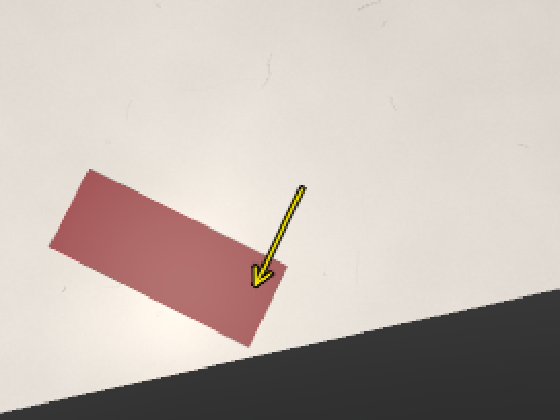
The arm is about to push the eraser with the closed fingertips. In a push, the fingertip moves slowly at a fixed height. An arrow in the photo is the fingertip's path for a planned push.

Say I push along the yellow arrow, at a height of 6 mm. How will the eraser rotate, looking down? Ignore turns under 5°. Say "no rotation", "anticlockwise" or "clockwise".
clockwise
